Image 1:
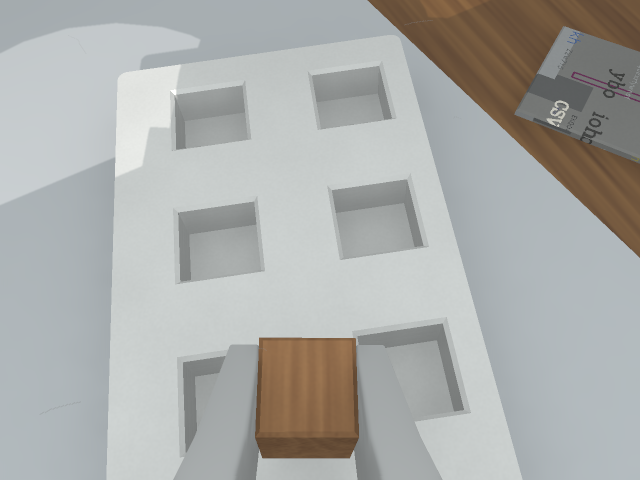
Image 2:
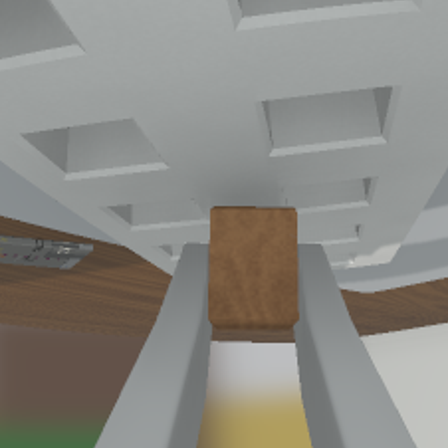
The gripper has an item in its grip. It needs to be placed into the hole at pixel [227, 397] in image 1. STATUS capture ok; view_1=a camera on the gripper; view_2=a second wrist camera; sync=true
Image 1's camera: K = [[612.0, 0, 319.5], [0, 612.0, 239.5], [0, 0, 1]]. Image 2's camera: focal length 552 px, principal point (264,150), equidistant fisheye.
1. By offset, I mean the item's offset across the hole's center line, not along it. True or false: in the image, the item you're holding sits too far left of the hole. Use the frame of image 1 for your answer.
False
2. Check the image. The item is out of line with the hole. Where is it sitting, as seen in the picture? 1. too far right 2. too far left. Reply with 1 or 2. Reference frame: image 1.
1
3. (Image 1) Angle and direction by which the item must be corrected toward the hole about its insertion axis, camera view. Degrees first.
7° counterclockwise
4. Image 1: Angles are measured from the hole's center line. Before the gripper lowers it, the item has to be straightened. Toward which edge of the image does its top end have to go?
Left
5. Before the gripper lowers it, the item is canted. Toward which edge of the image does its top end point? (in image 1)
Right
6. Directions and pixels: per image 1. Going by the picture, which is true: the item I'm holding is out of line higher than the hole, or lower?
lower
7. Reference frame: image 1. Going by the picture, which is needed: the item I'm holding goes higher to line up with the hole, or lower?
higher
